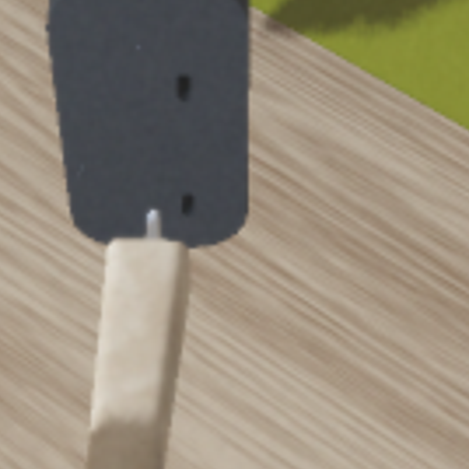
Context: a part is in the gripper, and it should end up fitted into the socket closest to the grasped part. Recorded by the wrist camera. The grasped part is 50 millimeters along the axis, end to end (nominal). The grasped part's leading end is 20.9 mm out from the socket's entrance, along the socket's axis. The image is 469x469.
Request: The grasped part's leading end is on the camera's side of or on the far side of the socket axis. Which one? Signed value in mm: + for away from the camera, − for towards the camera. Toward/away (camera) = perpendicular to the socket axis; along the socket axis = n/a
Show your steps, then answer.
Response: Tip at (155, 218), socket at (183, 88)
Gap along the axis ≈ 20.9 mm
Pushed straight in, it lands at (162, 82)
Its miss has a component of 4.8 px towards the camera
Scale that way ≈ 5.97 px/mm
Offset = 4.8 / 5.97 = 0.8 mm
Answer: -0.8

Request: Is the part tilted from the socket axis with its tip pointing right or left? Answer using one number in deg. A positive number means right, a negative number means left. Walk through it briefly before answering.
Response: Tip at (155, 218)
20 mm back along its center line: (136, 379)
If it were straight, that would be at (147, 377)
The difference has a component of 11.6 px left
At about 10.34 px/mm, that's 11.6 / 10.34 = 1.1 mm
Its back end leans asin(1.1 / 20) = 3° that way, so its tip points right
Answer: 3
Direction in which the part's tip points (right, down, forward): [0.03, -0.70, 0.71]
